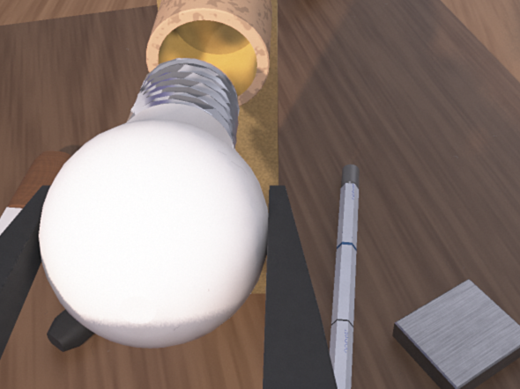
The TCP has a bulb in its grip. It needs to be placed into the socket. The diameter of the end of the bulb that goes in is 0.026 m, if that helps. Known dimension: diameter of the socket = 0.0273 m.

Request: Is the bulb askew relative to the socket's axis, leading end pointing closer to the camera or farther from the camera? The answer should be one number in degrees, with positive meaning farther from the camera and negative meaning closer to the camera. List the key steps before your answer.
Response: If it were straight, the bulb would be seen about 37° from end-on
It's seen about 28° from end-on
Its tail end leans 37 - 28 = 9° closer to the camera, so its leading end points farther from the camera
Answer: 9
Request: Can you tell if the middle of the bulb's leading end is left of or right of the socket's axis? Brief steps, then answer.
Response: Leading end at (189, 101), socket at (207, 63)
Gap along the axis ≈ 17.9 mm
Pushed straight in, it lands at (197, 63)
Its miss has a component of 10.0 px left
Scale that way ≈ 3.67 px/mm
Offset = 10.0 / 3.67 = 2.7 mm
Answer: Left
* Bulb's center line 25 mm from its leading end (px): (177, 152)
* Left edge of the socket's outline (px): (158, 53)
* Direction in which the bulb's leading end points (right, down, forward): [0.00, -0.48, 0.88]
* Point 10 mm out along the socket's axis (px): (204, 84)
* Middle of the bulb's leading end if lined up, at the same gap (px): (200, 101)
